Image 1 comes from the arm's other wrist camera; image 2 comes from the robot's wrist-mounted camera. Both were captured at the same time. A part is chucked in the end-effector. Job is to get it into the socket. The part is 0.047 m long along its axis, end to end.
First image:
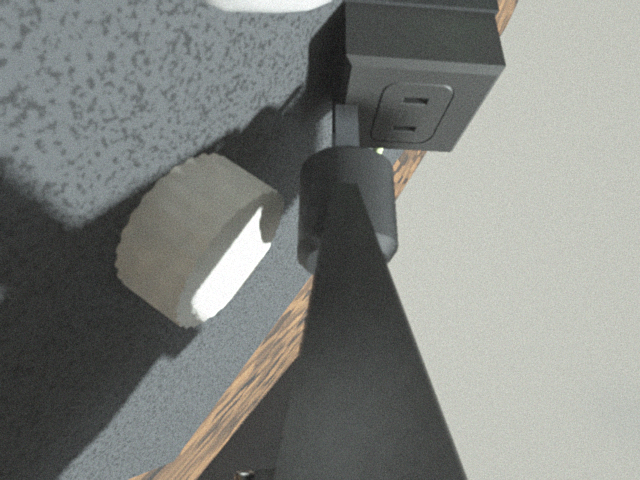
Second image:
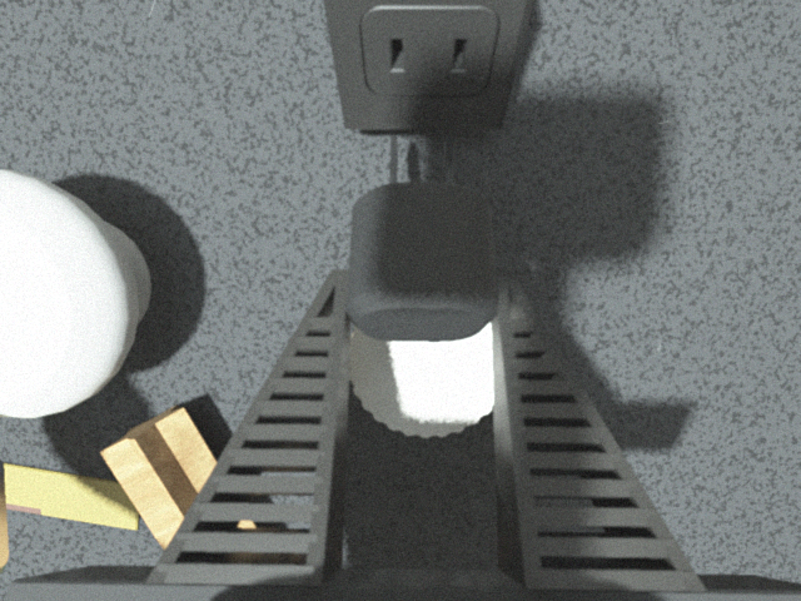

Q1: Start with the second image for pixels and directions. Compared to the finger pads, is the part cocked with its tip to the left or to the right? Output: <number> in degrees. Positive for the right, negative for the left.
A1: 0.0

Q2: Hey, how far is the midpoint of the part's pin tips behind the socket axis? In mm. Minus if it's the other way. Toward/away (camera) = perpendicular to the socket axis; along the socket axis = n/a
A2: 20.8

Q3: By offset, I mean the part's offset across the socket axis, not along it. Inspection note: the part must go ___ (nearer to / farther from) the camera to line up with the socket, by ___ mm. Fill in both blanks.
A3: Nearer to, 20.8 mm

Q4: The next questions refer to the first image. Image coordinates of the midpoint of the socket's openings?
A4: (408, 116)

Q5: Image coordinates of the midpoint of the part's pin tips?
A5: (343, 120)

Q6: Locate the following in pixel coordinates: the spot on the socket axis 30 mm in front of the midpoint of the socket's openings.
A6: (416, 199)

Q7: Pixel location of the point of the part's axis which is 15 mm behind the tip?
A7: (344, 161)

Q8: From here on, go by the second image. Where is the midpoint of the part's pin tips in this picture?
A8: (420, 143)

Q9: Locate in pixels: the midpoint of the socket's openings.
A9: (428, 56)

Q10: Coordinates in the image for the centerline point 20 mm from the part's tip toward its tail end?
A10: (421, 214)

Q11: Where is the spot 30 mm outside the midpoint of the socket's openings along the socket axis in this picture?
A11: (429, 177)

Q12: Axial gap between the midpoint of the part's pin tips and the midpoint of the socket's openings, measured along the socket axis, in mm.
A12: 4.2 mm

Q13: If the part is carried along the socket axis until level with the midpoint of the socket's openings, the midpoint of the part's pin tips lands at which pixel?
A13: (420, 129)

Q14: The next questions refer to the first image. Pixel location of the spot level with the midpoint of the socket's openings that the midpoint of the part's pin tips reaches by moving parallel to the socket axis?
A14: (343, 109)

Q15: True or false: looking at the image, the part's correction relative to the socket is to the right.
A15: True

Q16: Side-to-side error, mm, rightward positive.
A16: -20.0 mm
